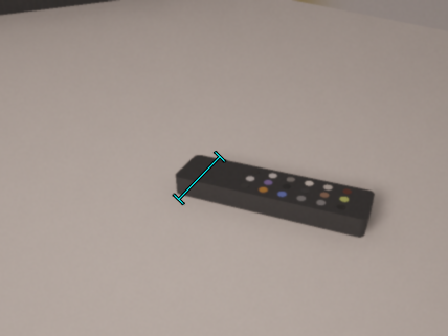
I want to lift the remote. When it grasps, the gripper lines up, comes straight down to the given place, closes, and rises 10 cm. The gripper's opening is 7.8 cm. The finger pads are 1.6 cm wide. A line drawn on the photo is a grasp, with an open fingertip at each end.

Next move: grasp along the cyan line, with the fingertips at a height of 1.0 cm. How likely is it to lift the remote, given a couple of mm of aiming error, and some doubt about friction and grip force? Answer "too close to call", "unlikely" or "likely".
likely
